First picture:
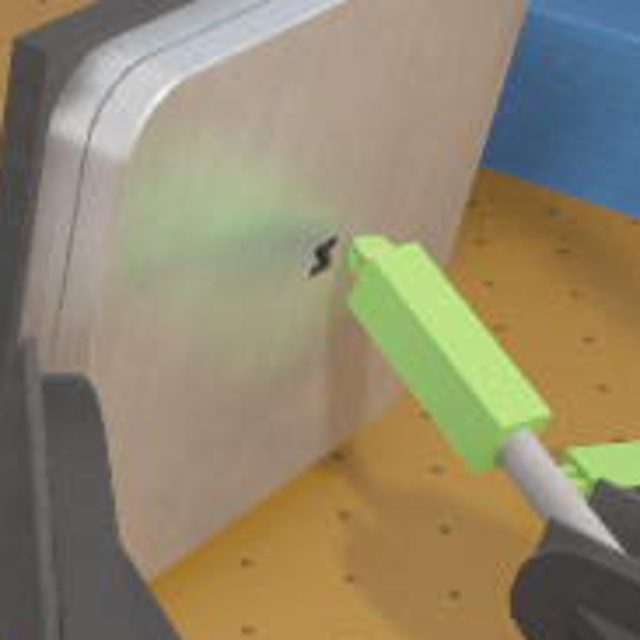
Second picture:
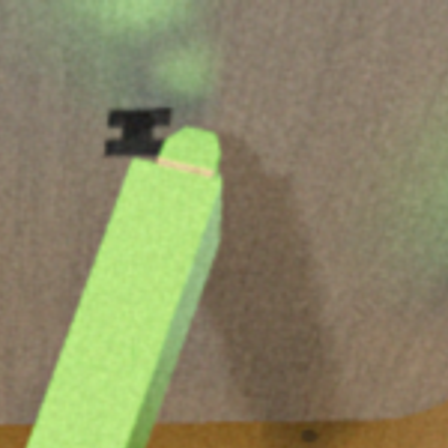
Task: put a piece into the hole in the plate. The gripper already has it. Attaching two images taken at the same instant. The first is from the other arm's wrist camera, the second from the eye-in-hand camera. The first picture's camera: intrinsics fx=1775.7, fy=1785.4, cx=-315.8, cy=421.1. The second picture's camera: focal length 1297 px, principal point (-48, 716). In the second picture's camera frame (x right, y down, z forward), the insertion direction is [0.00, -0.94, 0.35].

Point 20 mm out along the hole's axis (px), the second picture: (149, 309)
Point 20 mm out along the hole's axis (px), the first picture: (443, 314)
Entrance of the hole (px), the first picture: (323, 257)
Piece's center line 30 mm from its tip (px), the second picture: (91, 439)
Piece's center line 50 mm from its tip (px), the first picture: (556, 502)

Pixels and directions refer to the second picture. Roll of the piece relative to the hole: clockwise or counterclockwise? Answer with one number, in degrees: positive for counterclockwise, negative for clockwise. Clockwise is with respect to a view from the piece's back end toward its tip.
7
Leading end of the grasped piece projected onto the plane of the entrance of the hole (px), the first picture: (345, 237)
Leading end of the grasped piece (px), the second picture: (201, 139)
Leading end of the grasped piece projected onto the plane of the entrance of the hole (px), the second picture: (199, 121)

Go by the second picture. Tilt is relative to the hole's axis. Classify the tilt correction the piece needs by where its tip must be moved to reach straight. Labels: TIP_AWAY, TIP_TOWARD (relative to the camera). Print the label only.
TIP_AWAY

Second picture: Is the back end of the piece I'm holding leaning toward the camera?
No.

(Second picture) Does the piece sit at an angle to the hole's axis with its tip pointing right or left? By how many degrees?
Right, 23°
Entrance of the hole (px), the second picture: (137, 133)
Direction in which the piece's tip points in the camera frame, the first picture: [-0.32, -0.76, 0.57]

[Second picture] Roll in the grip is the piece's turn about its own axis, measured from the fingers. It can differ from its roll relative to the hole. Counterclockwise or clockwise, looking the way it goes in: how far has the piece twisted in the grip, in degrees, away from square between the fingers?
counterclockwise, 11 degrees

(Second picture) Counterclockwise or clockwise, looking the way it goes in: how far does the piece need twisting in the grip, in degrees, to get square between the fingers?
clockwise, 11 degrees
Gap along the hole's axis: 2 mm
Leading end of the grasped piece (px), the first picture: (357, 243)
